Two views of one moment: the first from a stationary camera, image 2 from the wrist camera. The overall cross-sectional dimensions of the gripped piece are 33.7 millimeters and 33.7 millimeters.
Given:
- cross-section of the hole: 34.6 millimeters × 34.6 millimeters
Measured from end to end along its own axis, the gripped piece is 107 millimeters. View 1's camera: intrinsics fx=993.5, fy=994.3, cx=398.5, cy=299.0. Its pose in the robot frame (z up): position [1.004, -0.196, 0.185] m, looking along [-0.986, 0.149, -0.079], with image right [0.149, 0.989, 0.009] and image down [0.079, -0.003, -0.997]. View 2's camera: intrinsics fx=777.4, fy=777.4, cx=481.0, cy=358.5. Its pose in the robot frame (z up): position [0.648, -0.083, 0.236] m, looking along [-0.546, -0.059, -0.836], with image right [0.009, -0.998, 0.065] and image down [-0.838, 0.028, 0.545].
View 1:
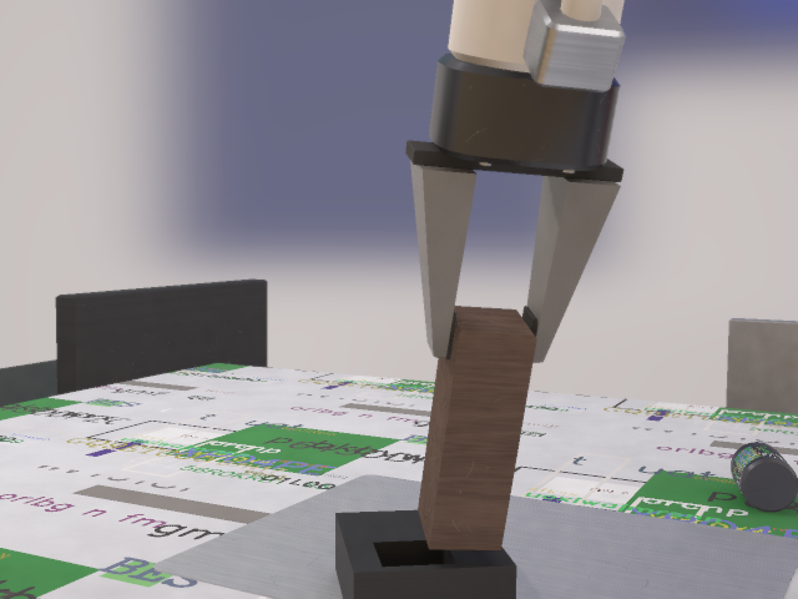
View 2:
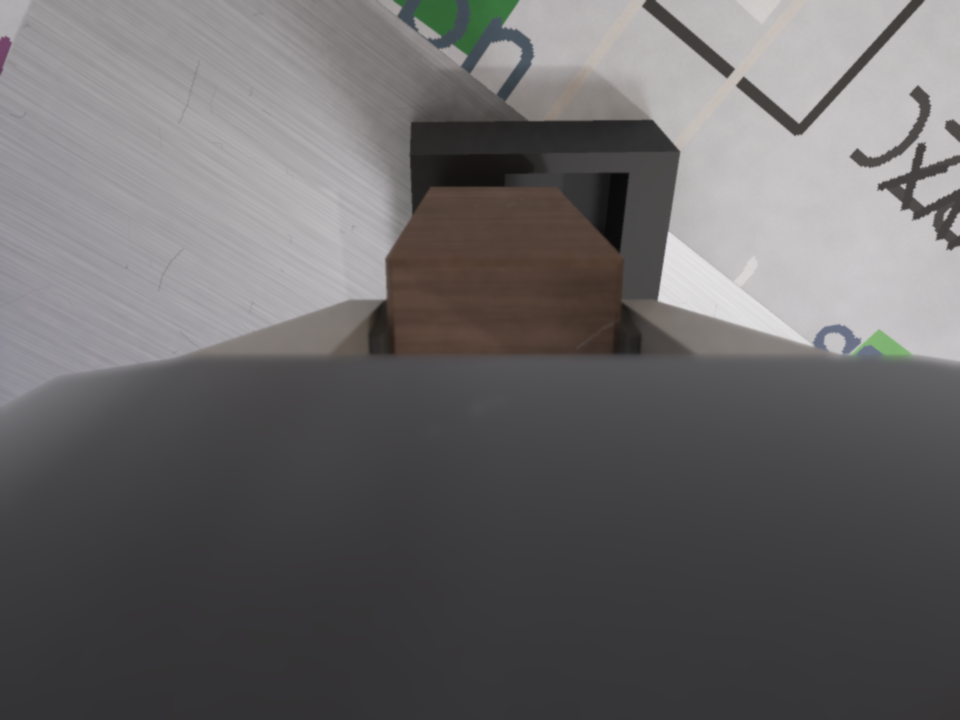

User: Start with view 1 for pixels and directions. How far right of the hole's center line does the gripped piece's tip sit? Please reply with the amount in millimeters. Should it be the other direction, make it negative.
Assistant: 20.5
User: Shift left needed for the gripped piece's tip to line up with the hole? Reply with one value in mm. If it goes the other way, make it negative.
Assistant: 20.5
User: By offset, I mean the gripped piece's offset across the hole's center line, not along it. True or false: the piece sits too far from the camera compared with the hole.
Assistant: True
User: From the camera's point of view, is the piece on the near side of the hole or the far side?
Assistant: The far side.
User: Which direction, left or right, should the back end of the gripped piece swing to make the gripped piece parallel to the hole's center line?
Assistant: Left
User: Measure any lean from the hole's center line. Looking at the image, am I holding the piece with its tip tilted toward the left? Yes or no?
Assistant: Yes
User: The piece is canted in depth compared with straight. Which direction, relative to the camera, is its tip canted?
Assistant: Away from the camera
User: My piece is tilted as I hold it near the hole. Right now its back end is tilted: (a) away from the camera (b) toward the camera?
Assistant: b
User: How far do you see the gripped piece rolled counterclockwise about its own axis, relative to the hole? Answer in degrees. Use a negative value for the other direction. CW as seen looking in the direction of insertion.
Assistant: 0
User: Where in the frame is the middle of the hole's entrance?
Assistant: x=414, y=552
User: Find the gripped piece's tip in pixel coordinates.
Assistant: x=457, y=531
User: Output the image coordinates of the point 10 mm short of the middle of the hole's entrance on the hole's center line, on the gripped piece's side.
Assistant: x=414, y=531
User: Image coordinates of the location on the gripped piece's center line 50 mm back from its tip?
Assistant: x=472, y=436
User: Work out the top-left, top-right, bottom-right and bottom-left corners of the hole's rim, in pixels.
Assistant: x=372, y=542, x=443, y=539, x=458, y=563, x=382, y=567
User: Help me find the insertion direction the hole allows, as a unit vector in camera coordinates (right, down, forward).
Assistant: [-0.01, 1.00, 0.08]
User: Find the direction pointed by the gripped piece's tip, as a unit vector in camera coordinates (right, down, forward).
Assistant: [-0.11, 0.94, 0.32]
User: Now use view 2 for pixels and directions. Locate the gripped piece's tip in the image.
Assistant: x=493, y=248
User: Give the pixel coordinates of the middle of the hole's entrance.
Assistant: x=563, y=231
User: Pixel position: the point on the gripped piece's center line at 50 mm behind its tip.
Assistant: x=496, y=288
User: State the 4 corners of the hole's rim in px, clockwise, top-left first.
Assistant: x=505, y=174, x=629, y=172, x=616, y=283, x=502, y=286
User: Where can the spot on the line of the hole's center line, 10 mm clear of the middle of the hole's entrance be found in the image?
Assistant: x=568, y=246
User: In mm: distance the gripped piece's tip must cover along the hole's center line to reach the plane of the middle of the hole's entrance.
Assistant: 9.2 mm
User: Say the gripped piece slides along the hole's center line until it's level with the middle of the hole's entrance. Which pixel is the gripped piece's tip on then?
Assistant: x=490, y=234
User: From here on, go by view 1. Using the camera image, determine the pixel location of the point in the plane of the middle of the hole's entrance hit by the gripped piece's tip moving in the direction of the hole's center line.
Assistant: x=457, y=550
